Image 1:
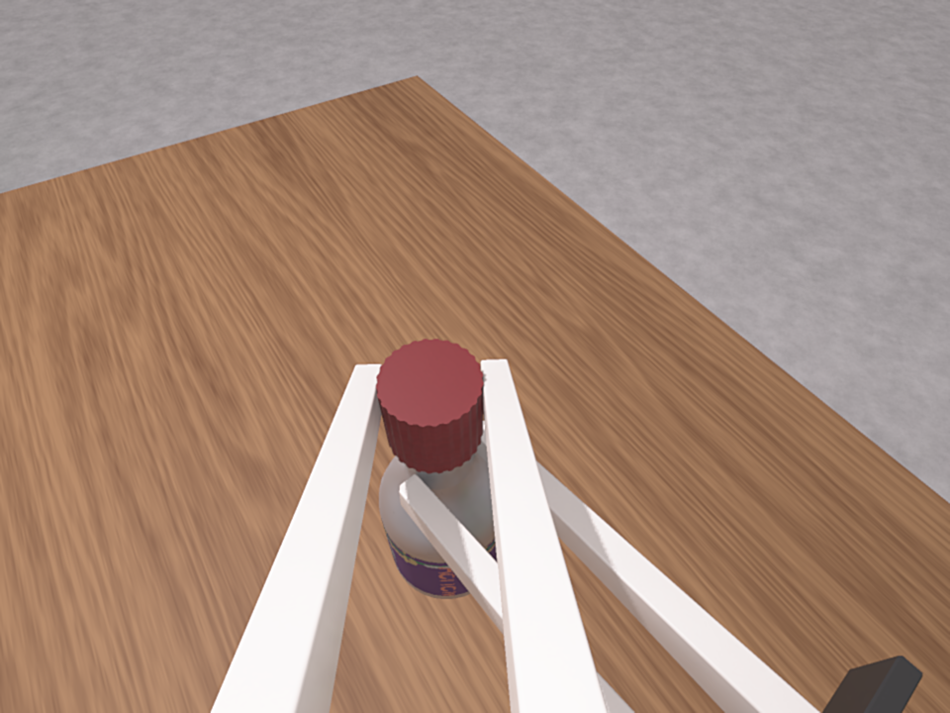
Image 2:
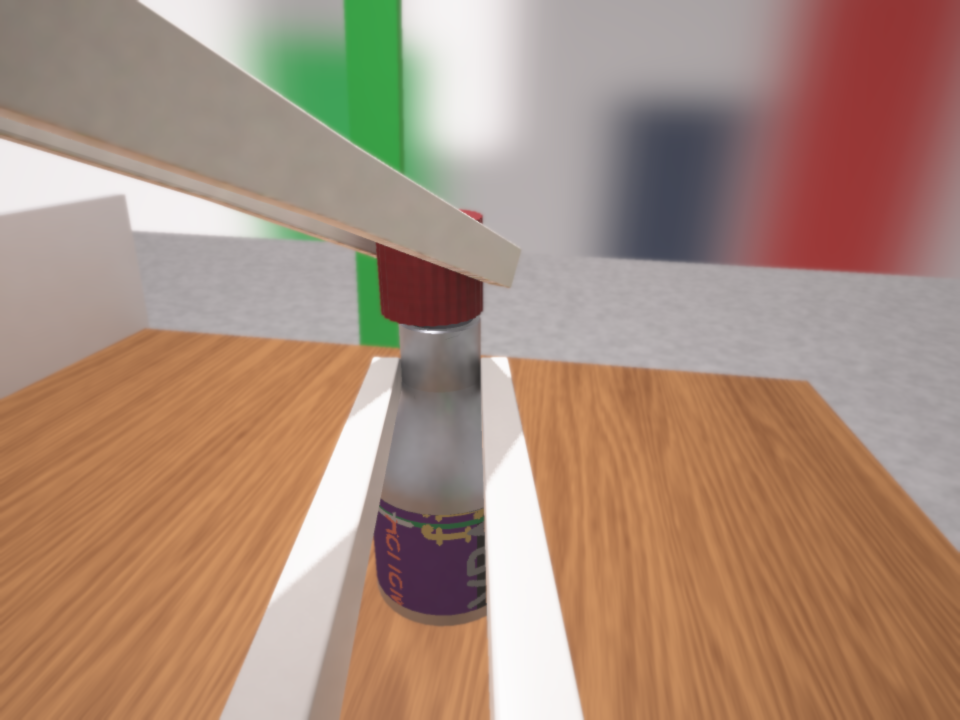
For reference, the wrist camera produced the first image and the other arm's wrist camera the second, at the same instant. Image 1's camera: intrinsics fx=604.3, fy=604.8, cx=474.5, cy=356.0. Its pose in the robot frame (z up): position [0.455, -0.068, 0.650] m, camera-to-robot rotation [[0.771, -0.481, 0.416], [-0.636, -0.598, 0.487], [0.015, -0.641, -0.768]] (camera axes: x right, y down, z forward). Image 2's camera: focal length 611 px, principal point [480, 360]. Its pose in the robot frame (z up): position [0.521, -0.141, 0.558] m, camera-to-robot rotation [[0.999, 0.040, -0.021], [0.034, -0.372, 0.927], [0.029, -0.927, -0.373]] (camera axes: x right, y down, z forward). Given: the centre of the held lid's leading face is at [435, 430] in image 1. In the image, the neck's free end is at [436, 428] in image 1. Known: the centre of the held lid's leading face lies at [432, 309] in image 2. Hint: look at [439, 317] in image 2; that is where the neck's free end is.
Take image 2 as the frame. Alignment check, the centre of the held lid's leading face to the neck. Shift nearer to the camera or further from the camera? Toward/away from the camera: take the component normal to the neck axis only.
further
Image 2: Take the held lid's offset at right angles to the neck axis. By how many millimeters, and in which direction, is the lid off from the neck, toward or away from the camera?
2 mm toward the camera
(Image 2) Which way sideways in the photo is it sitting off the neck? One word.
left
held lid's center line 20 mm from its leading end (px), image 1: [430, 388]
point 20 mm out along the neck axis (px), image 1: [431, 385]
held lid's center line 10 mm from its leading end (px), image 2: [430, 270]
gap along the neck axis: 3 mm
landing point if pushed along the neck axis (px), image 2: [432, 320]
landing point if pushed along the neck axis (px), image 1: [435, 435]
